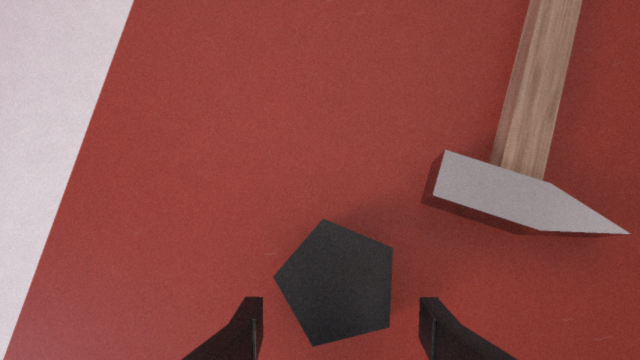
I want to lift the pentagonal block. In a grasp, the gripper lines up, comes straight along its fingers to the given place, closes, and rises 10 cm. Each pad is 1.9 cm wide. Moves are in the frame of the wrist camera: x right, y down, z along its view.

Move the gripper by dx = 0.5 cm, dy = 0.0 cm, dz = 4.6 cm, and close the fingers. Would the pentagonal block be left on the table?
Yes.
